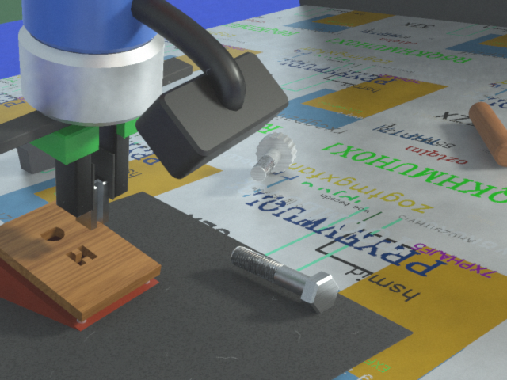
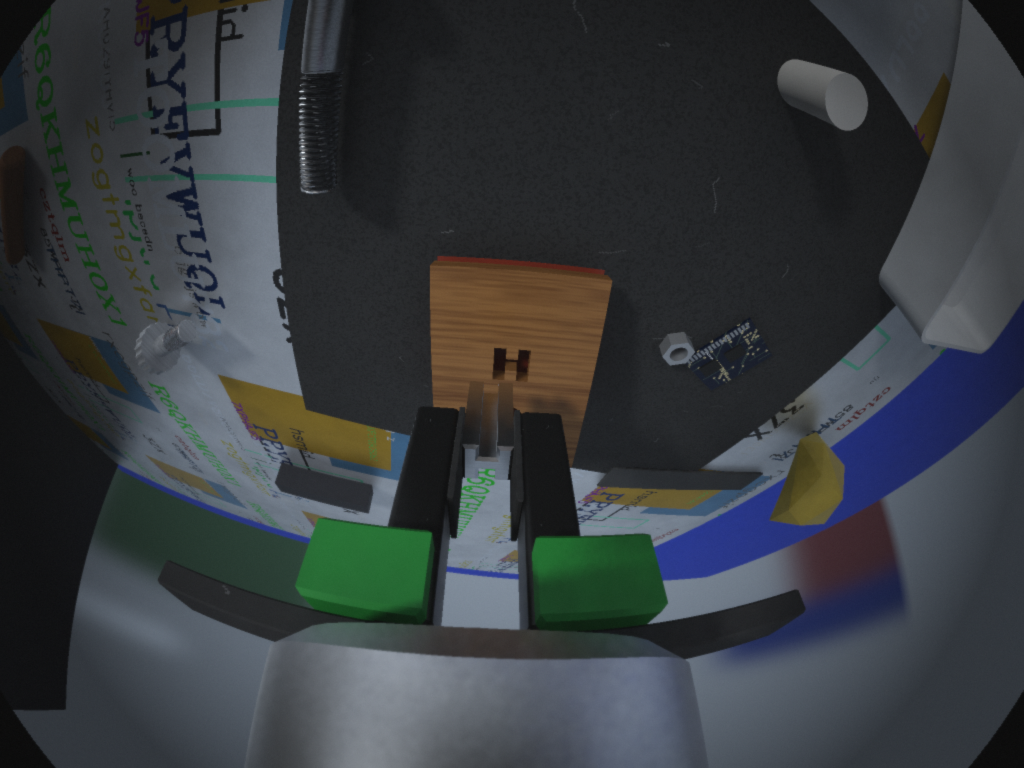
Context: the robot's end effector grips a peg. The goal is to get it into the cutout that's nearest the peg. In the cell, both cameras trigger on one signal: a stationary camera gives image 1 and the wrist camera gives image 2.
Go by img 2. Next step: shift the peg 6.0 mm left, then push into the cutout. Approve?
Not yet. That move goes the wrong way. Swing the peg's tail end 4 deg to the near side, pivoting on its tip. Move the peg 6.0 mm right. Then slide it straight in.
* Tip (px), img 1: (92, 222)
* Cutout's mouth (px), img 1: (81, 255)
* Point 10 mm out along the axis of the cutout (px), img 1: (82, 241)
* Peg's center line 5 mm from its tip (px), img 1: (92, 214)
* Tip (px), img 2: (490, 397)
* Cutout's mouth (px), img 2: (511, 365)
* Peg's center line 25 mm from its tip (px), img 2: (487, 457)
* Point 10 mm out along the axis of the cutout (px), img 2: (510, 380)
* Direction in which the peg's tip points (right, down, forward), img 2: [-0.01, -0.58, 0.81]
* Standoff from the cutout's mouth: 20.8 mm
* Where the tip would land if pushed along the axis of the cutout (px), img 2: (494, 364)
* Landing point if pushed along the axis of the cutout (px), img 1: (89, 251)
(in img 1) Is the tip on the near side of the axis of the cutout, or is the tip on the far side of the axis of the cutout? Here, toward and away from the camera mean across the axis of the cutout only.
Far side
